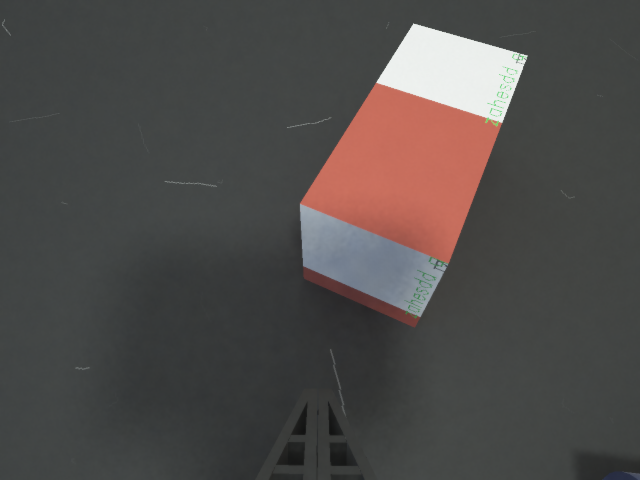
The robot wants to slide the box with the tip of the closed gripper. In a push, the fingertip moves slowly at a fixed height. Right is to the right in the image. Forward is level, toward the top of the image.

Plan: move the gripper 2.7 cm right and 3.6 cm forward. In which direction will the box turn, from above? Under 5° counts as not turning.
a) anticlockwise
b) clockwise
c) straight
a
